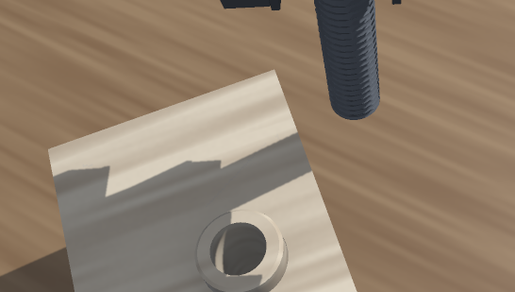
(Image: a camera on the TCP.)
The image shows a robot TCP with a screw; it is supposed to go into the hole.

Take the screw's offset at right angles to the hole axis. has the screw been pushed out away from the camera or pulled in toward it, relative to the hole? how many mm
pushed out away from the camera, 12.3 mm

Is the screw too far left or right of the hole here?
right

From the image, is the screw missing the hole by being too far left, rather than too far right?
No

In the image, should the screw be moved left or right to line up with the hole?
Left

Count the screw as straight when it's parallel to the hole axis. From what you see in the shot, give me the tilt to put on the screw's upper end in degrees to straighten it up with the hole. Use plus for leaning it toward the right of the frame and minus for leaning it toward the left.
-2°
